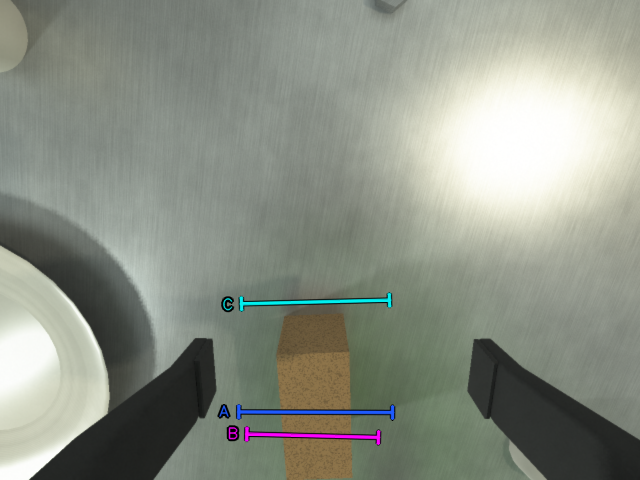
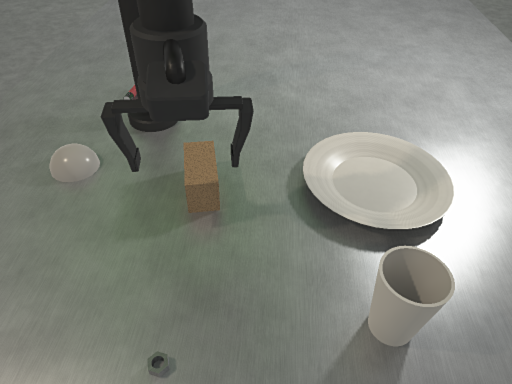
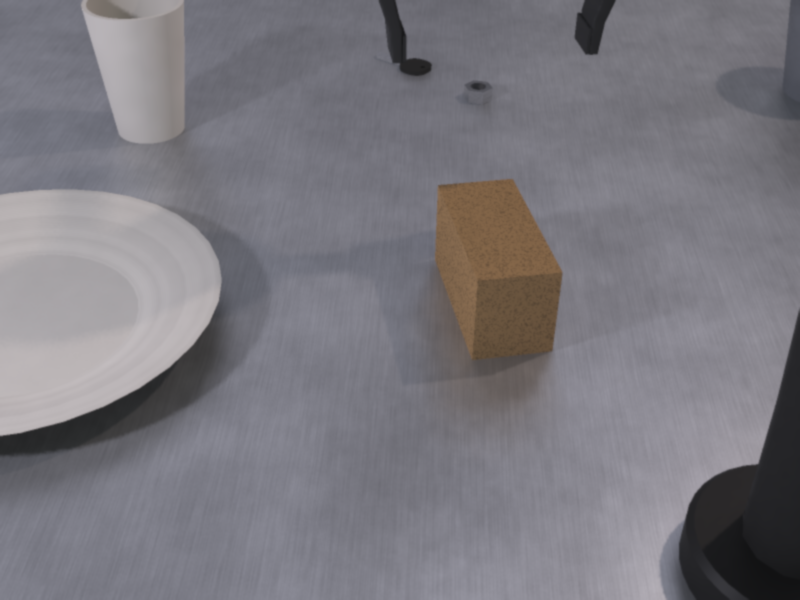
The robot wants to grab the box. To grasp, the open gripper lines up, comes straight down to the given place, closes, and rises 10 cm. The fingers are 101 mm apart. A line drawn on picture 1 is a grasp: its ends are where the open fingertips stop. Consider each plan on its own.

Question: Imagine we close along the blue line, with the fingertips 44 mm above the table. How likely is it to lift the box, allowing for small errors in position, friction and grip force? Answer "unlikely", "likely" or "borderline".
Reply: likely

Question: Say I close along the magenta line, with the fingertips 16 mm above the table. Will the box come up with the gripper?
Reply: Yes

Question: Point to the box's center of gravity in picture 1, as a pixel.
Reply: (316, 392)
